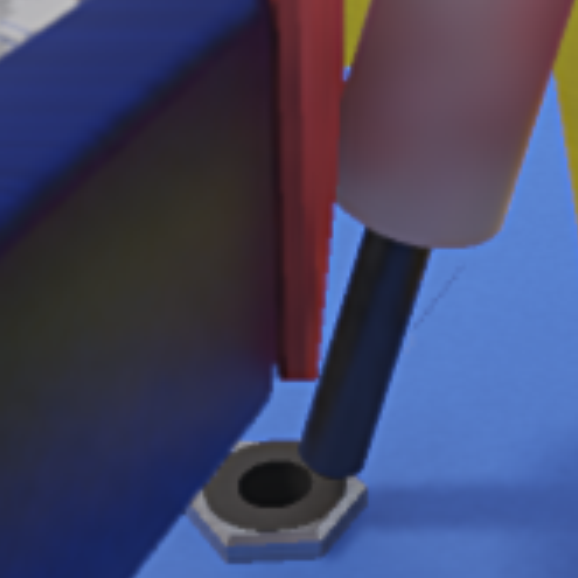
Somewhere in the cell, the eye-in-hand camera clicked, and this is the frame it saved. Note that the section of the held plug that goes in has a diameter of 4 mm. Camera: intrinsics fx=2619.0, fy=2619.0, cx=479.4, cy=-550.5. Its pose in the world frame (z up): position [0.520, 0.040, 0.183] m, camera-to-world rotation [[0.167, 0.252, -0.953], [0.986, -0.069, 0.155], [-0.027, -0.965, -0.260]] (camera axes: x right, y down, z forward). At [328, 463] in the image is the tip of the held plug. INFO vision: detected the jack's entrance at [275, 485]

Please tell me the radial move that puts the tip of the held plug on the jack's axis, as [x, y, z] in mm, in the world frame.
[-0.7, -3.1, 0.0]
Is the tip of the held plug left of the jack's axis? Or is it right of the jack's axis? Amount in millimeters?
Right, 3 mm
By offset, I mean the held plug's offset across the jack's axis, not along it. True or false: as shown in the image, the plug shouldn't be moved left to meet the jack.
False
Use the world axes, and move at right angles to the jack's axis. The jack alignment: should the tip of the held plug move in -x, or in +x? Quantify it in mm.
-x, 1 mm
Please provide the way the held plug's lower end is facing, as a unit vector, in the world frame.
[-0.04, -0.30, -0.95]
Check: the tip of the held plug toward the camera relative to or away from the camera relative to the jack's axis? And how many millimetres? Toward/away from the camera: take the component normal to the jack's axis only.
Toward, 1 mm
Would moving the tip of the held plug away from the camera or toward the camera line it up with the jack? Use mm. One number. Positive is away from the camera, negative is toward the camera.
1
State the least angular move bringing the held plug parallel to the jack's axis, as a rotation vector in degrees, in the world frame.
[17, -2, 0]
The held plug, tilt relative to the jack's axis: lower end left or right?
Left
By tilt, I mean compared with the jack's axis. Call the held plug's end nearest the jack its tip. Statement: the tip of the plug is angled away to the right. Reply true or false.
false
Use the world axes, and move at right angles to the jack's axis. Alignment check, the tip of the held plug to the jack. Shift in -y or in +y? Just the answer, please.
-y
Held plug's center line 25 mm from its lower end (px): [447, 81]
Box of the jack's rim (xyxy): [237, 461, 312, 509]
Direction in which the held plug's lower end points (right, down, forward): [-0.27, 0.93, 0.24]
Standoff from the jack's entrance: 1 mm
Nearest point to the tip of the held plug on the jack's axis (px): [273, 462]
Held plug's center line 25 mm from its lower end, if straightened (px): [309, 67]
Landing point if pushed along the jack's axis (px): [330, 486]
